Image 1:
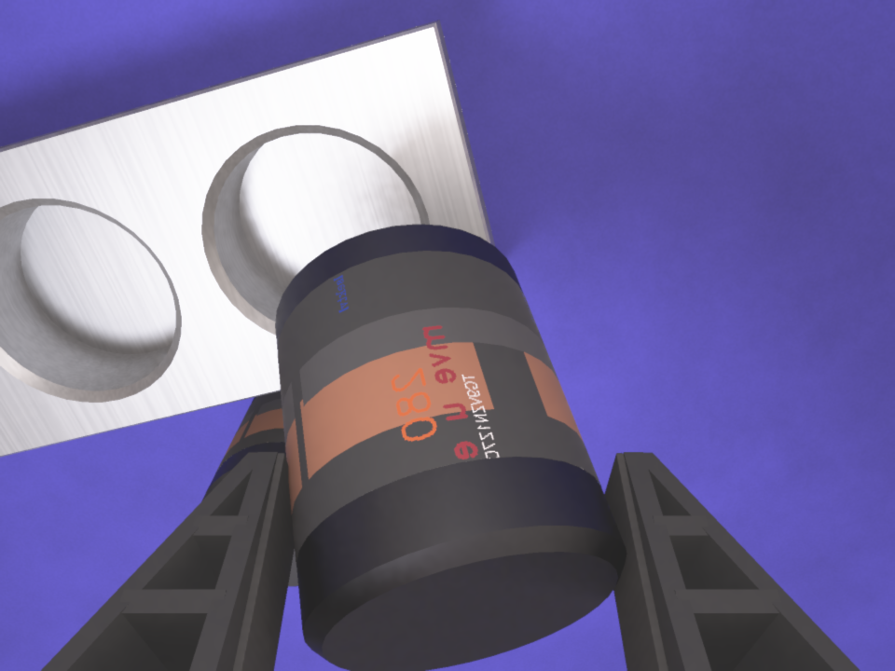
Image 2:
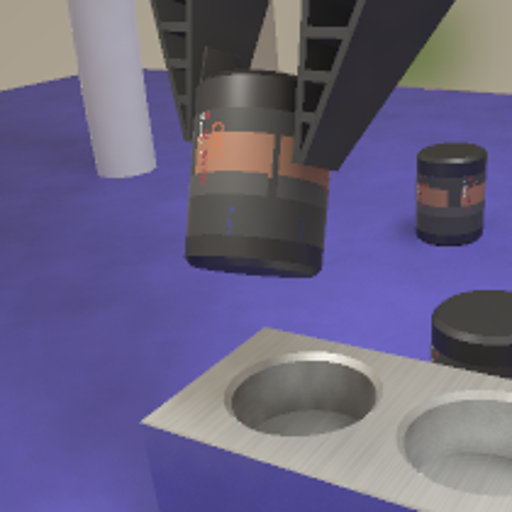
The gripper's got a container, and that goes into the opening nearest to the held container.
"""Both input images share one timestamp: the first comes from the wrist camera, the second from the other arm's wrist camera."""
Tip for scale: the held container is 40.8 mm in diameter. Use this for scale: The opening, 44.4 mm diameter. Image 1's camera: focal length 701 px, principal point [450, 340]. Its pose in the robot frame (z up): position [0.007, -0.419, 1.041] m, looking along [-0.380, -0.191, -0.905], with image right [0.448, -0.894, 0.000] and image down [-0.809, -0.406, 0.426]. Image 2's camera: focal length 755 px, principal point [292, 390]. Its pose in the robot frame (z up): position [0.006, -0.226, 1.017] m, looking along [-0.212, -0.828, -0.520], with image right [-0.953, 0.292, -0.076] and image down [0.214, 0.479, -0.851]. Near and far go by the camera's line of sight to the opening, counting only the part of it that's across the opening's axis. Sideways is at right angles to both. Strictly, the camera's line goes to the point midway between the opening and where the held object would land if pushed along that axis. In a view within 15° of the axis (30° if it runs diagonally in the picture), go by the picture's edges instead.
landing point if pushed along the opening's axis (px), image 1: [409, 249]
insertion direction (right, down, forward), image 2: [0.08, 0.85, 0.52]
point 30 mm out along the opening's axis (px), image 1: [287, 295]
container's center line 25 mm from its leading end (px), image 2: [259, 186]

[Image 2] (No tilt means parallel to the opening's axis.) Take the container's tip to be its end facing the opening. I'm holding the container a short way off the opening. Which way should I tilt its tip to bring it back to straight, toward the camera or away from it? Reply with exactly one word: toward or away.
away

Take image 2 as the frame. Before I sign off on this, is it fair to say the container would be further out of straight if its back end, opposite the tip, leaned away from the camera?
Yes
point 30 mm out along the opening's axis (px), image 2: [295, 300]
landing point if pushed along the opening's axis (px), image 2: [263, 368]

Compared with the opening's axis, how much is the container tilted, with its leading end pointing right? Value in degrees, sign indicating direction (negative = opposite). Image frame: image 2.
-10

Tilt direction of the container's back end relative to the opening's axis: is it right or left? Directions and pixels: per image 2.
right
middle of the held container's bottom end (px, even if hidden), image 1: [398, 310]

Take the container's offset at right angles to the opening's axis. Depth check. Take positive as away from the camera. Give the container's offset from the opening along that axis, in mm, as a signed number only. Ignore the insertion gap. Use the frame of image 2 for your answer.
+15.6

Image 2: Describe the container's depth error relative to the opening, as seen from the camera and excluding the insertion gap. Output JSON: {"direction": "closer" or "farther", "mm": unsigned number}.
{"direction": "farther", "mm": 15.6}
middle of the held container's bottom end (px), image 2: [253, 271]
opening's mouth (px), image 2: [303, 390]
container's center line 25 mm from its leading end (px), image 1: [428, 434]
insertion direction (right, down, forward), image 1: [0.00, -0.43, 0.90]
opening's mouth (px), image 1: [317, 243]

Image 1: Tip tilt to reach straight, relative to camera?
19° away from the camera.

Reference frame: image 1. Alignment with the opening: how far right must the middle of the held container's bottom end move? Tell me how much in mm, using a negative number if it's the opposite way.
-18.4

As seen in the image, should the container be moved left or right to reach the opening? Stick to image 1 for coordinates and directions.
Left
